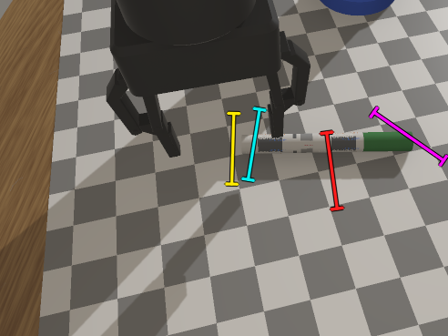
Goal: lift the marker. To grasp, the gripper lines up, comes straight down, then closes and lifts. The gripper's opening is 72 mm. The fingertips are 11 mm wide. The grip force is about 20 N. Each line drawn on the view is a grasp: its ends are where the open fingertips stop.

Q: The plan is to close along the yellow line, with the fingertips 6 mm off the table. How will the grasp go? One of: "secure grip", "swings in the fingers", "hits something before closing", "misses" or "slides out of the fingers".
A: misses
